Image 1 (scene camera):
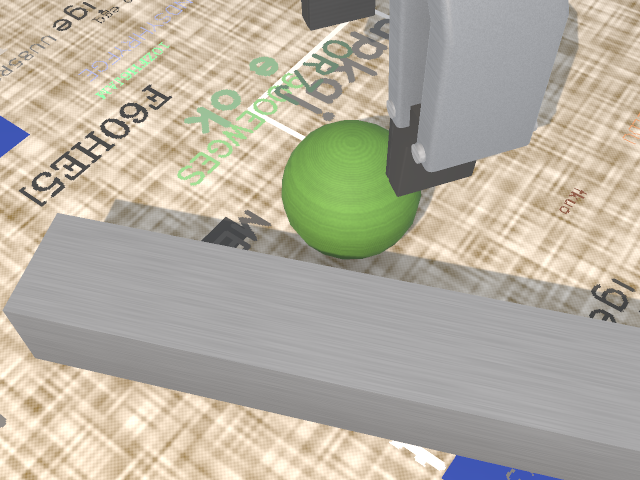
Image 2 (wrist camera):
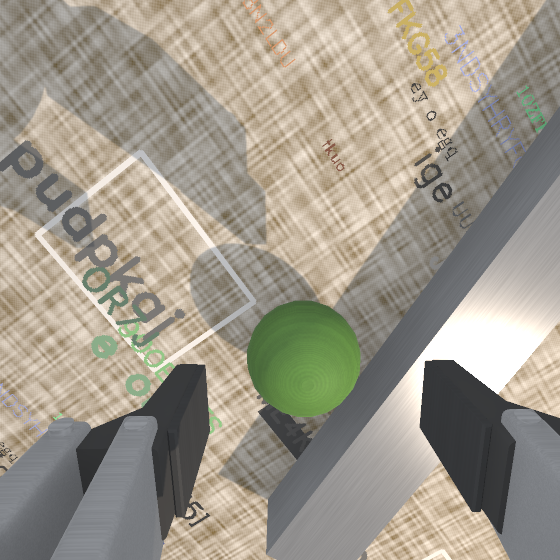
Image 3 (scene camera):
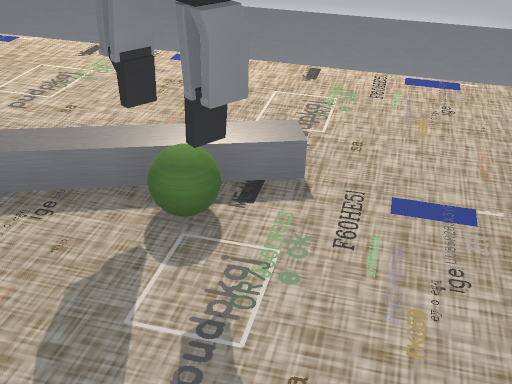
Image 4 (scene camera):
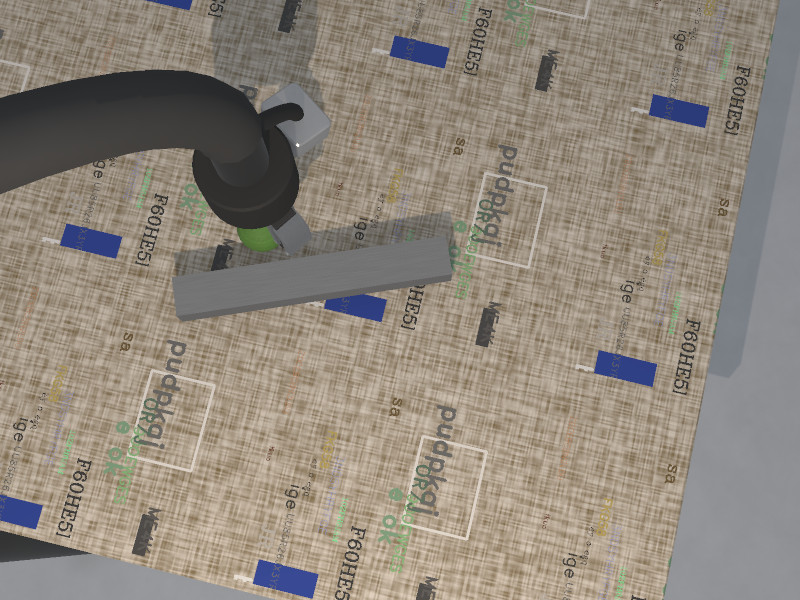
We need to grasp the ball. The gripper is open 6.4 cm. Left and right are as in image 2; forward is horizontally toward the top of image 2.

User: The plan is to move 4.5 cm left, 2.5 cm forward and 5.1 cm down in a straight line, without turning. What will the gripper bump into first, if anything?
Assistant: The ball
